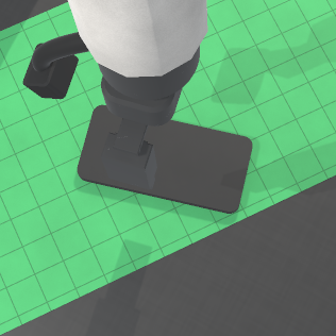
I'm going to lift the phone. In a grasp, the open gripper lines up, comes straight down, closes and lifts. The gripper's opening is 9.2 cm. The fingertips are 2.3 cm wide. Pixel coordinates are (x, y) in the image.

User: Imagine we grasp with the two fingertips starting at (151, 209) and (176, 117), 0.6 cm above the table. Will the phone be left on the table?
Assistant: No.
